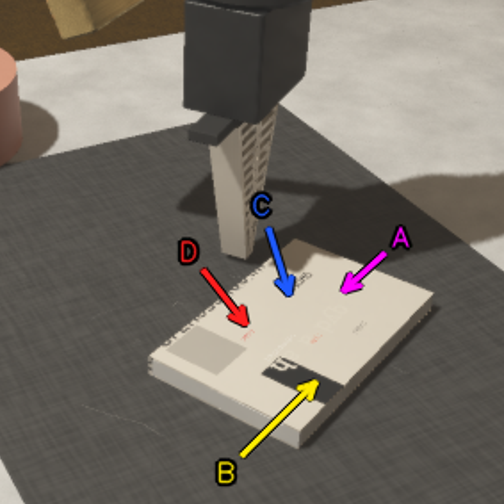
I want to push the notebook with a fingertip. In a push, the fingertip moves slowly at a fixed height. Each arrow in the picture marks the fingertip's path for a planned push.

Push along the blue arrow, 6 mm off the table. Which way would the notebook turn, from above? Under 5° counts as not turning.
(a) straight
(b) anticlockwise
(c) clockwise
c
